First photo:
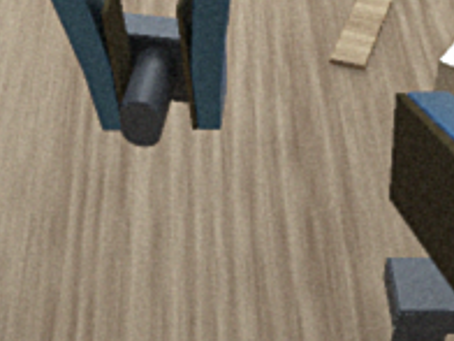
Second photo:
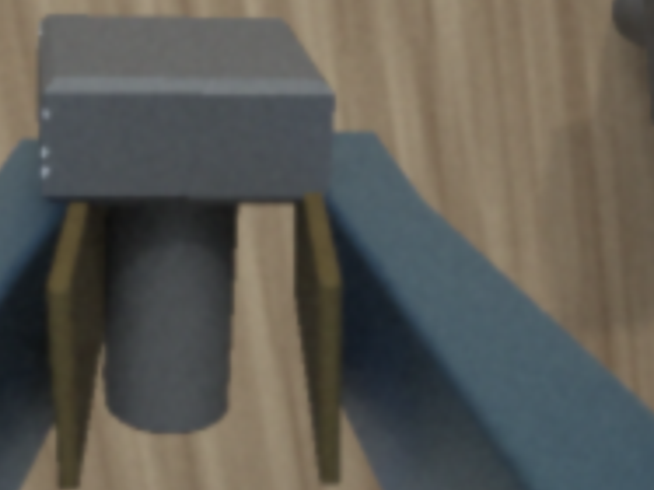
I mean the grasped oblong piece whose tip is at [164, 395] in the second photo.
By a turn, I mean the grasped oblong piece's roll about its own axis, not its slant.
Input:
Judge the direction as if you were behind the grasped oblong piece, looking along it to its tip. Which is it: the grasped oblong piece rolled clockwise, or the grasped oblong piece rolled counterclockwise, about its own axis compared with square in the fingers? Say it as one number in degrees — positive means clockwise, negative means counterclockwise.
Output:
-6.5
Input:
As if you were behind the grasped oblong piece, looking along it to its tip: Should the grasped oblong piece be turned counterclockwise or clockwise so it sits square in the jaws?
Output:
clockwise
